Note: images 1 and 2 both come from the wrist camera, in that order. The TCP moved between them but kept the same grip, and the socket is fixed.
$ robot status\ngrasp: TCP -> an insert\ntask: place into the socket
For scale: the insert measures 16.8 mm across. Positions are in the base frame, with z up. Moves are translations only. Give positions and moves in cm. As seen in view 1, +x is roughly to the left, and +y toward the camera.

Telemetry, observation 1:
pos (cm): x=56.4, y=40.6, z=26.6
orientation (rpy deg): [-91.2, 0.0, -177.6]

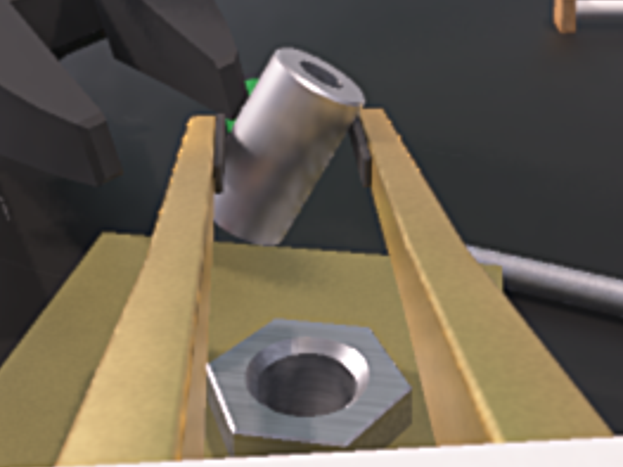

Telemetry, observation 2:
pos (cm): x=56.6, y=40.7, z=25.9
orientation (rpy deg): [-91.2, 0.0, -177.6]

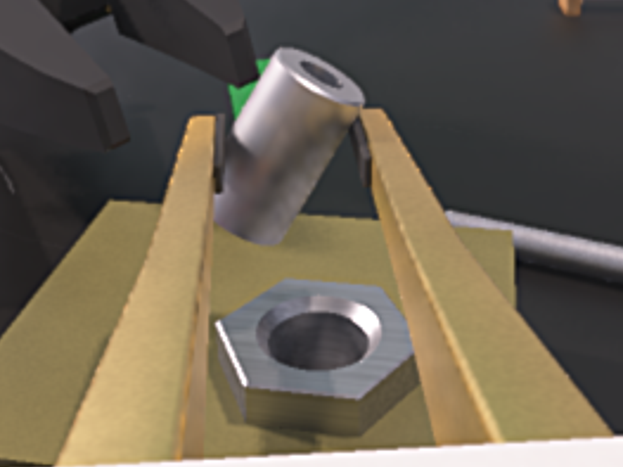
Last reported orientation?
[-91.2, 0.0, -177.6]

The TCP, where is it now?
x=56.6, y=40.7, z=25.9
